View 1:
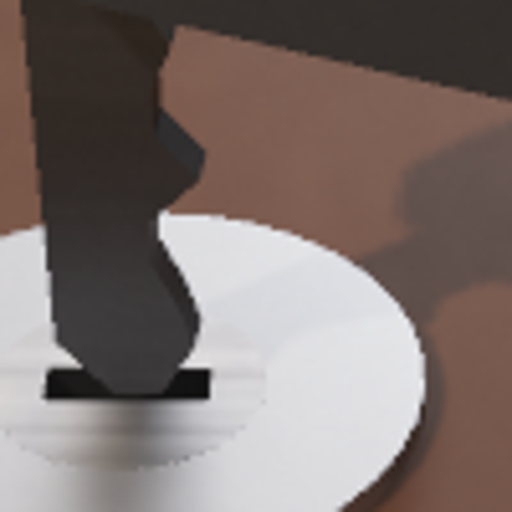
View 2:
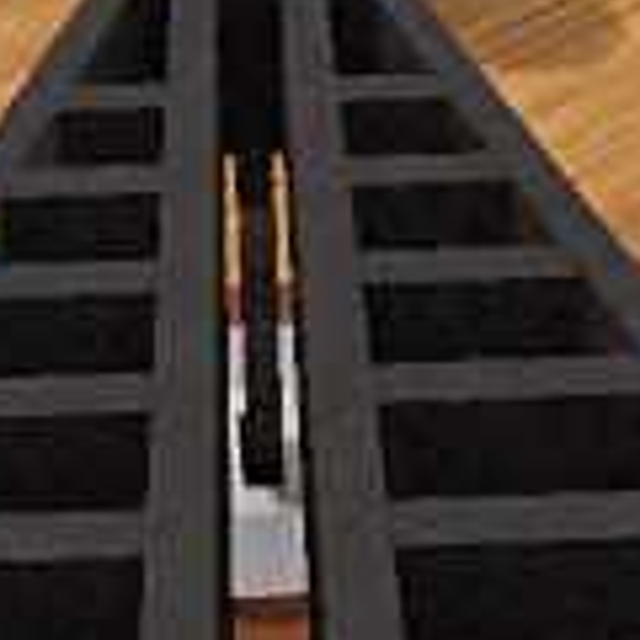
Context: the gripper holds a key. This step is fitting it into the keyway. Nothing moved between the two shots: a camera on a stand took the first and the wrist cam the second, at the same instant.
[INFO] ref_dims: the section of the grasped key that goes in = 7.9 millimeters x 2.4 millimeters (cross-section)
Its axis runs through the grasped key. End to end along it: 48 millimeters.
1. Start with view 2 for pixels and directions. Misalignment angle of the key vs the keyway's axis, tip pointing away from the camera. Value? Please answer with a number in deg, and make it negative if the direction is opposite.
0.0
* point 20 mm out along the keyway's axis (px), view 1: (98, 43)
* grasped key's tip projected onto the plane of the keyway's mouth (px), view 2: (265, 455)
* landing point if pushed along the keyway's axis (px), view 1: (141, 381)
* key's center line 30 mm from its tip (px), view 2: (250, 44)
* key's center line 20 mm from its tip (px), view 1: (112, 37)
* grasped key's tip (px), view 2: (265, 453)
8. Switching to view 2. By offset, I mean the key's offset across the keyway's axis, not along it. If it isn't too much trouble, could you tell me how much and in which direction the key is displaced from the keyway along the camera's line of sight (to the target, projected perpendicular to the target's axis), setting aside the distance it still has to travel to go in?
1 mm toward the camera
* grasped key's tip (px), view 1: (140, 379)
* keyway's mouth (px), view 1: (127, 384)
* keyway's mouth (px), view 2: (260, 449)
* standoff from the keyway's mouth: 0 mm
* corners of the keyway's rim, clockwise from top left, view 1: (48, 366), (213, 368), (208, 403), (41, 401)
